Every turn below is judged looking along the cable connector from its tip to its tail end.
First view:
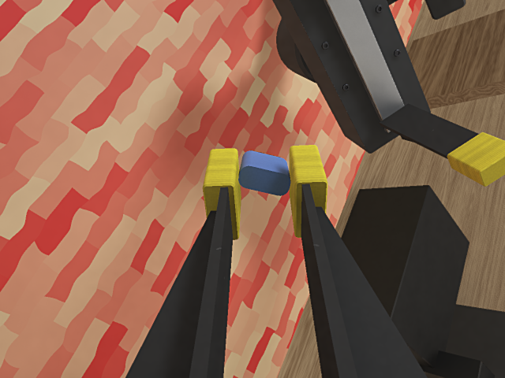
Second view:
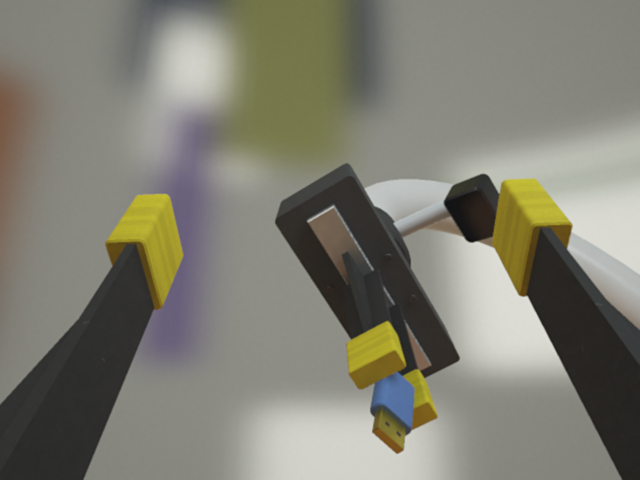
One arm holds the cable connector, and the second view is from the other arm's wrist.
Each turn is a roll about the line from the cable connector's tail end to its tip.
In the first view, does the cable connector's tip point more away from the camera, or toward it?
Away
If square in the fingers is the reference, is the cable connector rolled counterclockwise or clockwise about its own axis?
Counterclockwise
